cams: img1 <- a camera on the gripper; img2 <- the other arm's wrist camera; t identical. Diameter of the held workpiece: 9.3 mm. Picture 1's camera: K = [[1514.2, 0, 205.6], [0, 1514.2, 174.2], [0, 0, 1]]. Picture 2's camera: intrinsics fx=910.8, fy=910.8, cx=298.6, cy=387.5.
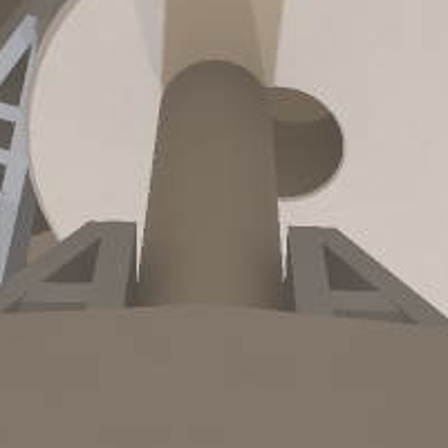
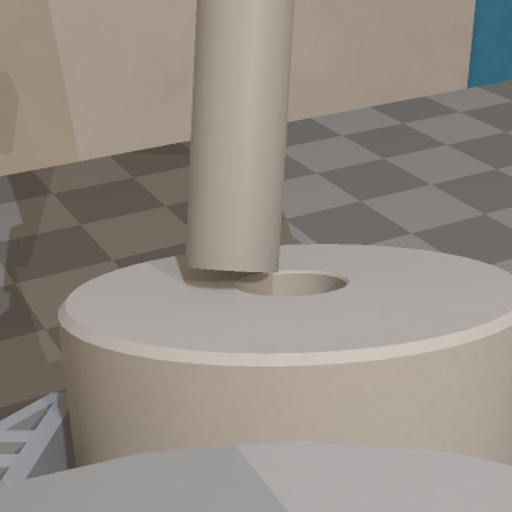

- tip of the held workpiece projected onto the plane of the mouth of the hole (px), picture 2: (232, 280)
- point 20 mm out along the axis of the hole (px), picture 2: (284, 66)

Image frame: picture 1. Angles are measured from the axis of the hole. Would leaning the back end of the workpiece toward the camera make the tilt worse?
Yes
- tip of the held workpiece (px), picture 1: (215, 113)
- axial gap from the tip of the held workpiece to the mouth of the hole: 1.1 mm
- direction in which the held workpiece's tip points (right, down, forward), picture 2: [-0.06, 0.99, 0.16]
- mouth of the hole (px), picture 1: (279, 145)
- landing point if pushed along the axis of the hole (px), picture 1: (217, 106)
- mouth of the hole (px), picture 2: (291, 282)
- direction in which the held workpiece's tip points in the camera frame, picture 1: [0.01, -0.37, 0.93]
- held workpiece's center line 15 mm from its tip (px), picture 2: (240, 113)

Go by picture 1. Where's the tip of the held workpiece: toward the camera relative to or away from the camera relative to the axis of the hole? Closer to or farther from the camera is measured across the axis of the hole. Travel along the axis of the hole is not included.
toward

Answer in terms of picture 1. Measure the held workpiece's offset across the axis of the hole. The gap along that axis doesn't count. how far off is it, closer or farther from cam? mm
closer, 2.0 mm
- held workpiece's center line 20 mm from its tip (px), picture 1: (212, 207)

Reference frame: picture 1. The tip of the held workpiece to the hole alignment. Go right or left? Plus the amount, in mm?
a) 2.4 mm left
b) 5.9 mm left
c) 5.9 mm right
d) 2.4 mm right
c
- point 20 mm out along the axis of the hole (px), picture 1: (249, 278)
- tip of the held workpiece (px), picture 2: (231, 269)
